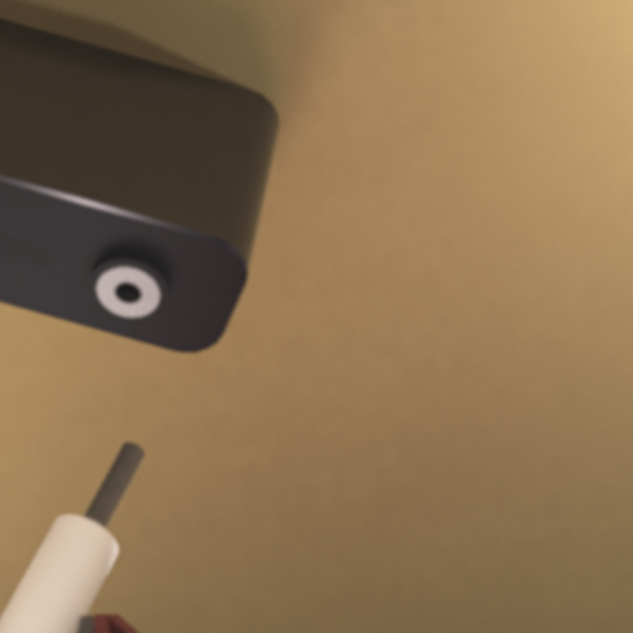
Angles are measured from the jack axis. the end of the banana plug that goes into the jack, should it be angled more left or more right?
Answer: left
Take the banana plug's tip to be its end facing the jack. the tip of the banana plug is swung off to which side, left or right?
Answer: right
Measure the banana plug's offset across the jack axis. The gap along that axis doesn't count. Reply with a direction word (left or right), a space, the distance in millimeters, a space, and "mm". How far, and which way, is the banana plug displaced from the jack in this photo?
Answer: right 7 mm
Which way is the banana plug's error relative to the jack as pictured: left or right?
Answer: Right
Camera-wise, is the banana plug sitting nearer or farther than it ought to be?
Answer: farther
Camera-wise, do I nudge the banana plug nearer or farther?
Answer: nearer
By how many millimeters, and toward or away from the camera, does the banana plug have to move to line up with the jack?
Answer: 3 mm toward the camera.
